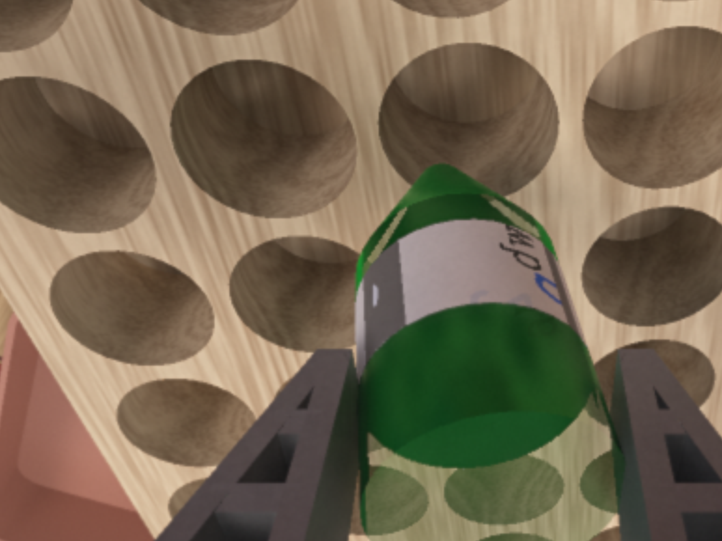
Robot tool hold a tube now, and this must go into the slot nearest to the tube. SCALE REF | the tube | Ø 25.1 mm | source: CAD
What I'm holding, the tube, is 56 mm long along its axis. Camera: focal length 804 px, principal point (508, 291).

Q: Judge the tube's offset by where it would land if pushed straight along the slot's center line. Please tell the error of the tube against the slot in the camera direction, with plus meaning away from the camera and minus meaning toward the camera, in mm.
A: +7.3 mm
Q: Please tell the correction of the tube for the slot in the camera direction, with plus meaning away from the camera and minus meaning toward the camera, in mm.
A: -7.3 mm
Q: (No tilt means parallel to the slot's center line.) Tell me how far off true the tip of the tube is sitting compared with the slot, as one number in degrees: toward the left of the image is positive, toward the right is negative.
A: 6°
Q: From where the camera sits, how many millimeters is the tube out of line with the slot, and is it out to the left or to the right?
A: 4.2 mm, to the left
